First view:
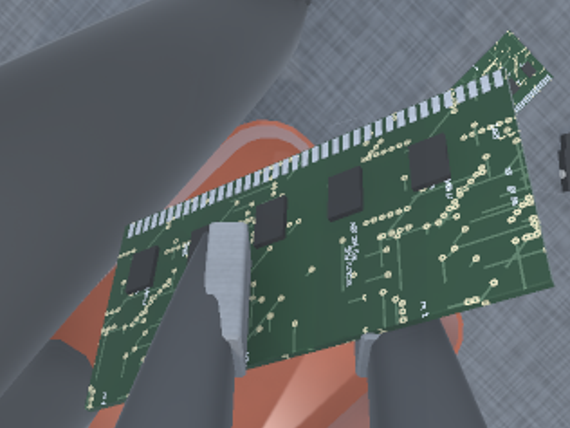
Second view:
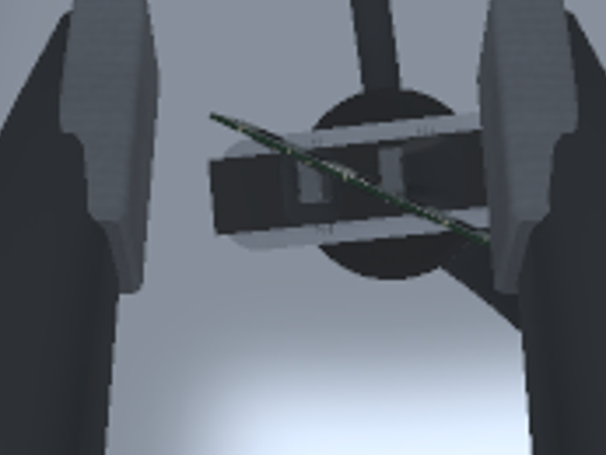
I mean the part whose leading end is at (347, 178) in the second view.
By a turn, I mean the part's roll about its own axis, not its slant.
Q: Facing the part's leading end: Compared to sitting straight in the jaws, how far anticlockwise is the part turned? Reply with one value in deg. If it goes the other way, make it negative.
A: -31
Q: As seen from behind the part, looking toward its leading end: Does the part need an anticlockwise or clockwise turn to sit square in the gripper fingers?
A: Clockwise
